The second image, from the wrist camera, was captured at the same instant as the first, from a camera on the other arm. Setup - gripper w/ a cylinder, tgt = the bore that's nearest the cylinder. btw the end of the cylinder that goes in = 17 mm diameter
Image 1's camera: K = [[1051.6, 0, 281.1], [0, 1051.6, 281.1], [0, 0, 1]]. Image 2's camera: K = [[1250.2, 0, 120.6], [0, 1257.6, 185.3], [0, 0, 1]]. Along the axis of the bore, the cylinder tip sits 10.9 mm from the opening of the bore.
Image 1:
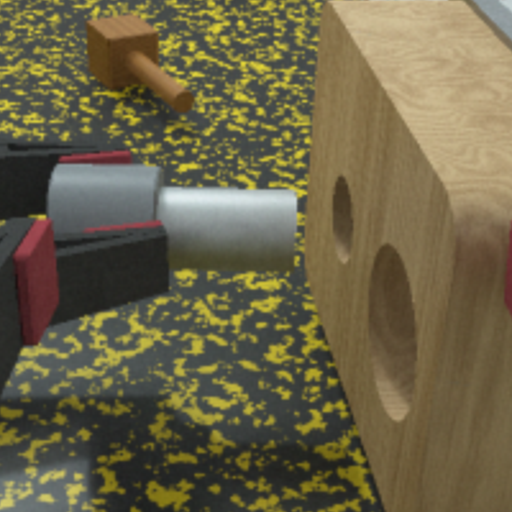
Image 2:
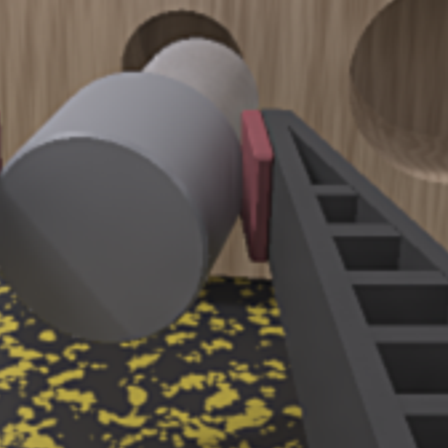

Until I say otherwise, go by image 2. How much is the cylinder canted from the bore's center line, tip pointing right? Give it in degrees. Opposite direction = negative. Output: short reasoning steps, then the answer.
Tip at [199, 96]
30 mm back along its center line: [141, 177]
If it were straight, that would be at [177, 176]
The difference has a component of 34.7 px left
At about 8.26 px/mm, that's 34.7 / 8.26 = 4.2 mm
Its rear end leans asin(4.2 / 30) = 8° that way, so its tip points right
Answer: 8
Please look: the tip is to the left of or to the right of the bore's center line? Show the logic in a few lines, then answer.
Tip at [199, 96], bore at [182, 70]
Gap along the axis ≈ 10.9 mm
Pushed straight in, it lands at [206, 73]
Its miss has a component of 24.1 px right
Scale that way ≈ 6.64 px/mm
Offset = 24.1 / 6.64 = 3.6 mm
Answer: Right
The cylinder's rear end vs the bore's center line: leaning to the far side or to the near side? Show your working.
Tip at [199, 96]
30 mm back along its center line: [141, 177]
If it were straight, that would be at [177, 176]
The difference has a component of 12.5 px to the far side
At about 7.62 px/mm, that's 12.5 / 7.62 = 1.6 mm
Its rear end leans asin(1.6 / 30) = 3° that way, so its tip points to the near side
Answer: Far side
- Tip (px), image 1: [294, 231]
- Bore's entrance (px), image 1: [342, 219]
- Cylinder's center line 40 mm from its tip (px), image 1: [99, 227]
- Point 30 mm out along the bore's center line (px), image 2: [158, 141]
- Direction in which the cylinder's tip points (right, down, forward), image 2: [0.29, -0.39, 0.87]
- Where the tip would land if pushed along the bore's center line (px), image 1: [345, 229]
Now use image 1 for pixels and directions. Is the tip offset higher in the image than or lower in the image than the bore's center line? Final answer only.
Lower
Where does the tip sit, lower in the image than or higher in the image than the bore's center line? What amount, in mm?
Lower, 2.1 mm
